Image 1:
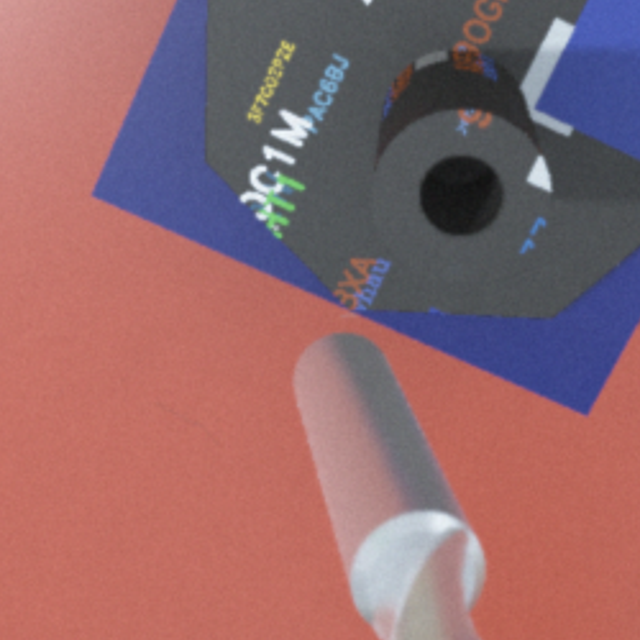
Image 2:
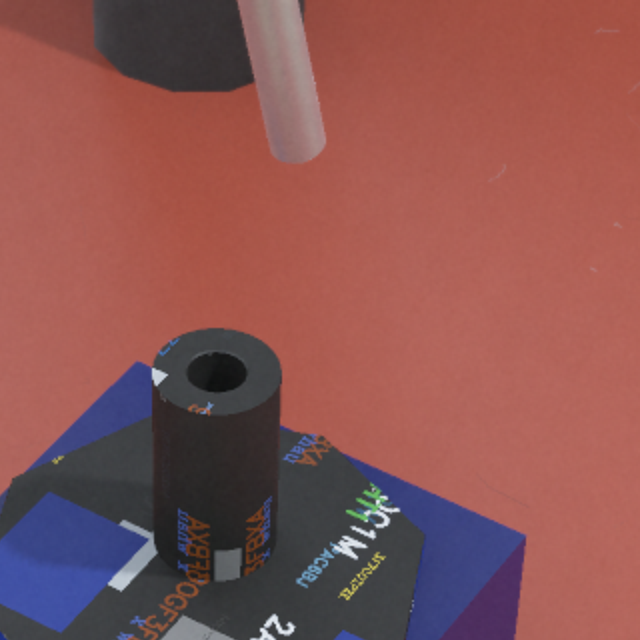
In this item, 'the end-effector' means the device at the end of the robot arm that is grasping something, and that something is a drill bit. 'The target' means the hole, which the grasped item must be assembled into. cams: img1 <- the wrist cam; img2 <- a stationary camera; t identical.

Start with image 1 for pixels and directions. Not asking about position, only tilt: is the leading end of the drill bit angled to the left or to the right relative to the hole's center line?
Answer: left
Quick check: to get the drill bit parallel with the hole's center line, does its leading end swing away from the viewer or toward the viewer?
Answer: toward
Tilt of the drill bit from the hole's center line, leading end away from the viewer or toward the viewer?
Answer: away
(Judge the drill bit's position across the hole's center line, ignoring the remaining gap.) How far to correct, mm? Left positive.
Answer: -15 mm
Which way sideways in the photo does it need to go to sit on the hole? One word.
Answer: right
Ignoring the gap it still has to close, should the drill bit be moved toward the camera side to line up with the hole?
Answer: Yes
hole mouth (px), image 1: (461, 197)
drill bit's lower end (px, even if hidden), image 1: (340, 375)
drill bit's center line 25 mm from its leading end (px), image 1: (371, 454)
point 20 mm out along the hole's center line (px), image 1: (464, 237)
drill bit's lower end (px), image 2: (298, 148)
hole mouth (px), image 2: (216, 370)
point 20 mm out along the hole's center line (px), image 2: (217, 297)
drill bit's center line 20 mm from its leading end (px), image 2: (282, 69)
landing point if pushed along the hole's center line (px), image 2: (291, 361)
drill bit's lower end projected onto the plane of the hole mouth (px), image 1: (361, 231)
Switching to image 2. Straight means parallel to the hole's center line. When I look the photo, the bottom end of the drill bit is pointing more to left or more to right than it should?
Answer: right
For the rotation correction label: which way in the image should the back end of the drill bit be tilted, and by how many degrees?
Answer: Right, 11°
